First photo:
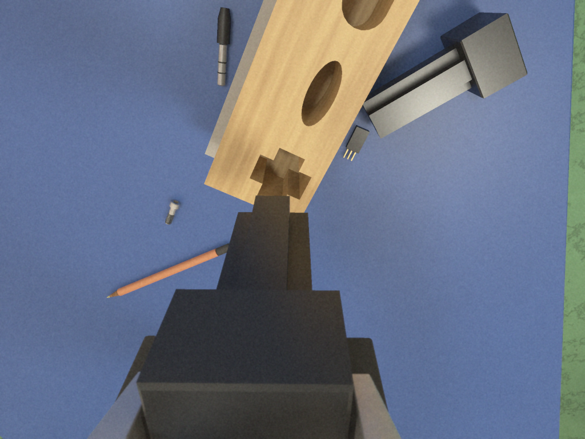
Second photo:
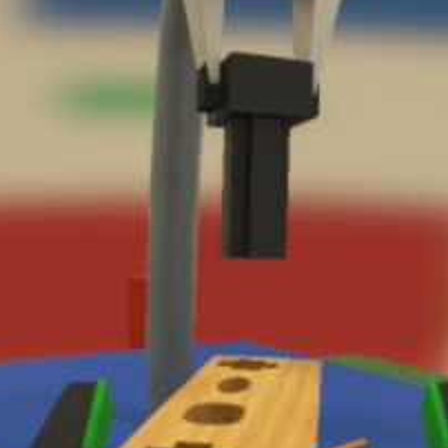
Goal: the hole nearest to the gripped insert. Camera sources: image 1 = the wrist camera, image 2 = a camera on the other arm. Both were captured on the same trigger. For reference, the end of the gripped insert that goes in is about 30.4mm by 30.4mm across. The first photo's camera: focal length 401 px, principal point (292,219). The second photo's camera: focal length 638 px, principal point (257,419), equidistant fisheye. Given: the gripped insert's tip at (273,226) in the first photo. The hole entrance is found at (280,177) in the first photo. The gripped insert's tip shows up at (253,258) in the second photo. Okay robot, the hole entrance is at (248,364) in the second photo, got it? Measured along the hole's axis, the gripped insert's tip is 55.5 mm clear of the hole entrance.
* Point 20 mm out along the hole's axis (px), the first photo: (279,192)
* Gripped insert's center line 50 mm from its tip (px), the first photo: (265,300)
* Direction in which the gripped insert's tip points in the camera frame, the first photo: [0.01, -0.47, 0.88]
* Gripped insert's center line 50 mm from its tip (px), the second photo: (255,162)
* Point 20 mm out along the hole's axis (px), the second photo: (249,326)
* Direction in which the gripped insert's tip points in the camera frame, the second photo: [-0.03, 0.96, 0.27]
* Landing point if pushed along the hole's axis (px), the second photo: (249,364)
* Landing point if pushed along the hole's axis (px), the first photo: (278,179)
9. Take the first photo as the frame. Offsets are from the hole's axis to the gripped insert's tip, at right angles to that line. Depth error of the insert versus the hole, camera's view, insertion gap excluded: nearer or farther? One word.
farther
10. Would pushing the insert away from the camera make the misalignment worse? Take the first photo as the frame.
Yes
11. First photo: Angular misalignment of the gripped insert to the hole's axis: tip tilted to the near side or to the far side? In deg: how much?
0°
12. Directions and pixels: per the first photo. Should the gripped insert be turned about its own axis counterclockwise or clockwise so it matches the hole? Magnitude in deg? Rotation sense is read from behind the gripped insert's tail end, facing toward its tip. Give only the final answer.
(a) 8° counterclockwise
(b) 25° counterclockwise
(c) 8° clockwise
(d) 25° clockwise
d
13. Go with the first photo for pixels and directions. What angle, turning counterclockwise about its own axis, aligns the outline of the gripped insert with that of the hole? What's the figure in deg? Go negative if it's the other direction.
-25
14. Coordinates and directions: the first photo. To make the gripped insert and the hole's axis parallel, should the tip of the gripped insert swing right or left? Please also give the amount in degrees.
0°
